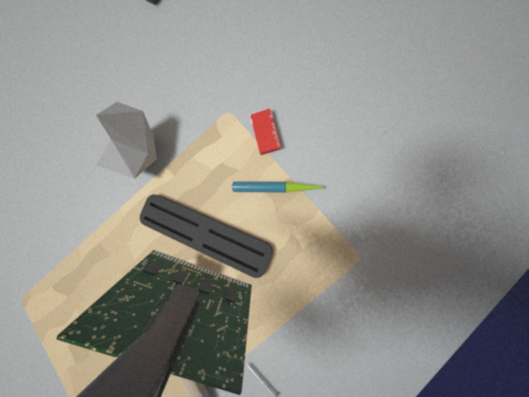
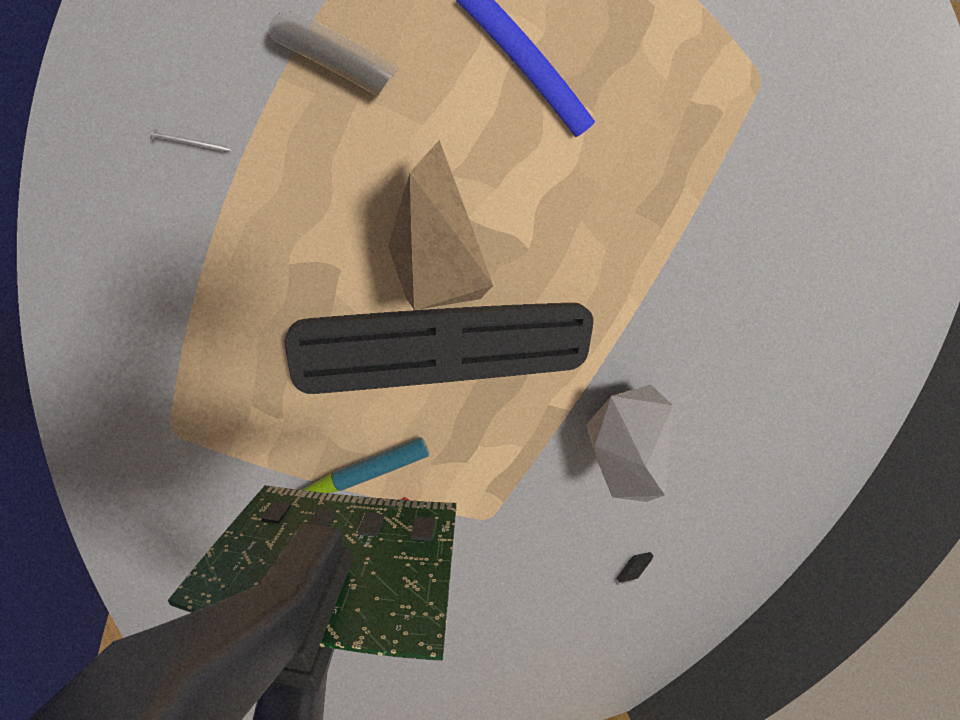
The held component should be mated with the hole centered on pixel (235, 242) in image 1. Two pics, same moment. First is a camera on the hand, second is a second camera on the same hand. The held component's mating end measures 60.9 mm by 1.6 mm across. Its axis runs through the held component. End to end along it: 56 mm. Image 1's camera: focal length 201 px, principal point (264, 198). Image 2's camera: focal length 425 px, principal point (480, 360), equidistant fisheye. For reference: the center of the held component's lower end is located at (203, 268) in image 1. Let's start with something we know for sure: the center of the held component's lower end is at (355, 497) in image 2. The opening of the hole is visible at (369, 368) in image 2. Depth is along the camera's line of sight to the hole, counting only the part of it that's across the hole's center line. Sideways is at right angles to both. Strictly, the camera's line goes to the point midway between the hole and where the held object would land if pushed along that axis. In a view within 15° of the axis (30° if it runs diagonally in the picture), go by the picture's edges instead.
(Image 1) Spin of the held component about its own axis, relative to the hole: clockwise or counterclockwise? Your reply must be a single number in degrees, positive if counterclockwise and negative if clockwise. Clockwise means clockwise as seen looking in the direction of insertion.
-1
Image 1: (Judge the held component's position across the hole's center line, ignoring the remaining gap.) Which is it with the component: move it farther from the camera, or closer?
Move it farther from the camera, 3.2 mm.
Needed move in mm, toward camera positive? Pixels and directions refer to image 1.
-3.2 mm
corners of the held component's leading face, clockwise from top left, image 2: (267, 485), (453, 502), (453, 506), (268, 489)
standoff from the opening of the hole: 85.0 mm
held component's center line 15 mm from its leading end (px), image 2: (341, 526)
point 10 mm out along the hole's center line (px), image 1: (232, 243)
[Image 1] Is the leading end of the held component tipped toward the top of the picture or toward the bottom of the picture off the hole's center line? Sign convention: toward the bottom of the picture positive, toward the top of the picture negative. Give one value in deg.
-21
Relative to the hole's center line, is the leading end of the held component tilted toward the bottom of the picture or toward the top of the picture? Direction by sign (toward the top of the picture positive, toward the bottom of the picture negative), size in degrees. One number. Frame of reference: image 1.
21
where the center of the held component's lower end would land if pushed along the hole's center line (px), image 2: (352, 364)
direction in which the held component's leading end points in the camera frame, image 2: [0.00, -0.23, 0.97]
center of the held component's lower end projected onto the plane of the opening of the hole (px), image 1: (241, 248)
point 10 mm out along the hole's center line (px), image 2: (370, 379)
